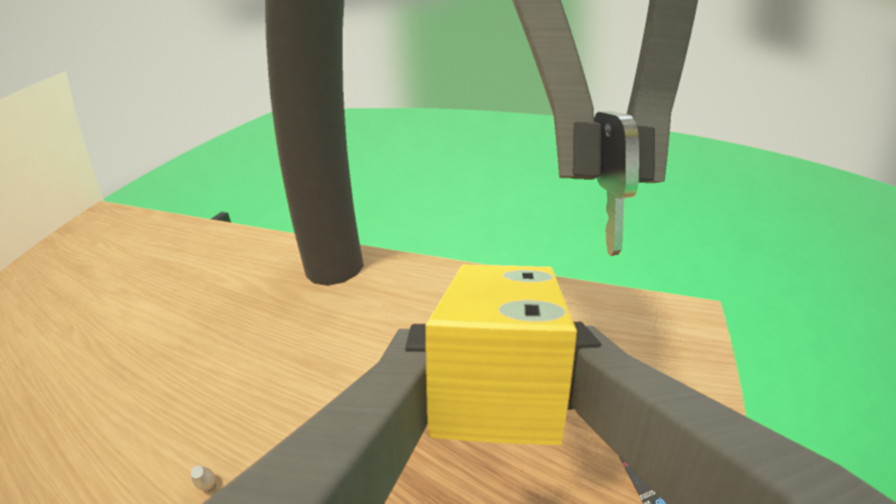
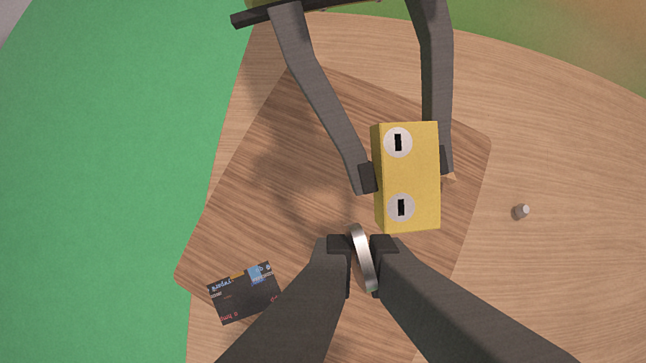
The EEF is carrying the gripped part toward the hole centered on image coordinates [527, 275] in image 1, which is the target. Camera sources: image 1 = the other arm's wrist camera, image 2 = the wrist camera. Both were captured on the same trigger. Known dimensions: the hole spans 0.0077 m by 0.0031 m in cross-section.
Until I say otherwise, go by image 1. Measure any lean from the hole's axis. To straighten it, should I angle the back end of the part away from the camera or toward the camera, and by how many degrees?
Away from the camera, 15 degrees
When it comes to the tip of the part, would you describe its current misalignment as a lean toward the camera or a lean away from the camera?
Away
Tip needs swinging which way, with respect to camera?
Toward the camera.
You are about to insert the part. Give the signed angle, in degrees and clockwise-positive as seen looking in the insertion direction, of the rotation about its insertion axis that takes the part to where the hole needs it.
+10°
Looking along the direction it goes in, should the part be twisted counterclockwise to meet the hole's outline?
No.
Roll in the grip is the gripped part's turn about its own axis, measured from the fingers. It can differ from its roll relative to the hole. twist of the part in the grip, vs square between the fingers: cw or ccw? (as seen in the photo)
ccw
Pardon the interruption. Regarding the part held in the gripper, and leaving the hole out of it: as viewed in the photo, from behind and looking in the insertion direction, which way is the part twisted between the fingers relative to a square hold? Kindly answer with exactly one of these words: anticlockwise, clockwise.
anticlockwise
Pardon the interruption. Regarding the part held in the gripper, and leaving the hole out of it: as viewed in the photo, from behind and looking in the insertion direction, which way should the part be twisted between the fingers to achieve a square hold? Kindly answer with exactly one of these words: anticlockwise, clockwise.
clockwise
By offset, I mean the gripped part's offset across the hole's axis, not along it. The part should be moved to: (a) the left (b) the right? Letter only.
a
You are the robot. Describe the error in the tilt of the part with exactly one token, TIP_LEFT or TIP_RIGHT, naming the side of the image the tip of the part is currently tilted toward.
TIP_RIGHT
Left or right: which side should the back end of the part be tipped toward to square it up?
Right
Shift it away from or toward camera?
Toward
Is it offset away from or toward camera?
Away
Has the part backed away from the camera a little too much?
Yes
